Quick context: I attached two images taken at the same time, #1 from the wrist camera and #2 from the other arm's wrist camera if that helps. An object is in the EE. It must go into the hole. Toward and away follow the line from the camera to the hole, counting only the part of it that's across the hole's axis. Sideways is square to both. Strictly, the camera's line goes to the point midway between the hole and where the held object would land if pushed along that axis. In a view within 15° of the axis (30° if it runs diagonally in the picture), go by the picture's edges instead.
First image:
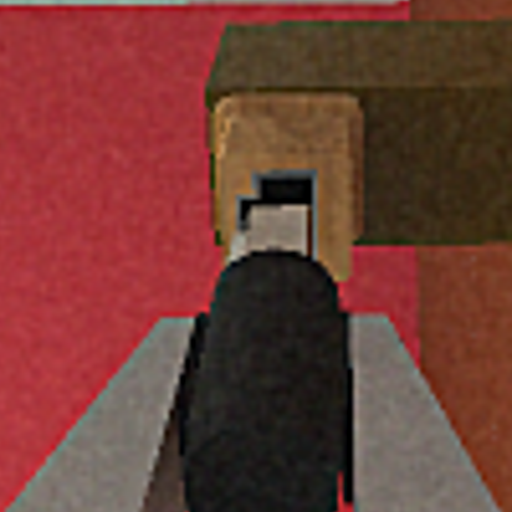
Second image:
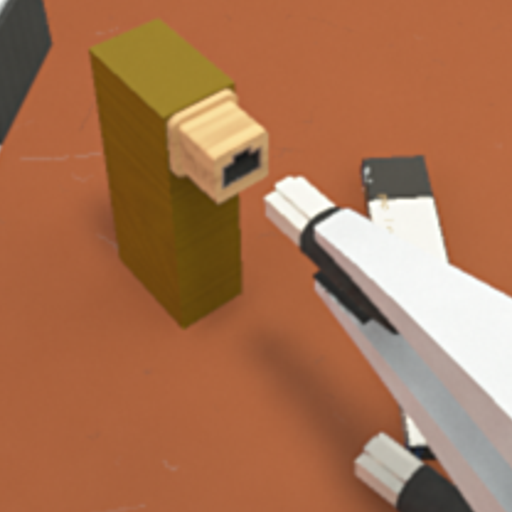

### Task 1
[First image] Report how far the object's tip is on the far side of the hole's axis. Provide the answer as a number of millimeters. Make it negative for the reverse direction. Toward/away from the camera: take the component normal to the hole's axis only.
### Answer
-2.0

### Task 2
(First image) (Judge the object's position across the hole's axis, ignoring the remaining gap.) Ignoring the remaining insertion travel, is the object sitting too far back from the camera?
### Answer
No.

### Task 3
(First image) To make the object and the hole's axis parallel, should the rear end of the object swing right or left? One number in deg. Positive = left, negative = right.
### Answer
0

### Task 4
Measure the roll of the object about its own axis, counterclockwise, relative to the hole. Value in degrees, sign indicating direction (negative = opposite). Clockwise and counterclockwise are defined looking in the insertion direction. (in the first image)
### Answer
1
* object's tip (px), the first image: (281,252)
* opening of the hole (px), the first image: (285,219)
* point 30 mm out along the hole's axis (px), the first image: (276,328)
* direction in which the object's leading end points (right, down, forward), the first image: [0.02, -0.52, 0.85]
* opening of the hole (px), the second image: (242,167)
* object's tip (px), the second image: (282,195)
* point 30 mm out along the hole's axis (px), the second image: (314,233)
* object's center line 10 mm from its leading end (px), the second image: (307,217)
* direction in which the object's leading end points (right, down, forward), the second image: [-0.66, -0.49, 0.57]
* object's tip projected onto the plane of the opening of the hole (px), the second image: (248,164)
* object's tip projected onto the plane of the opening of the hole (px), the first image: (285,204)
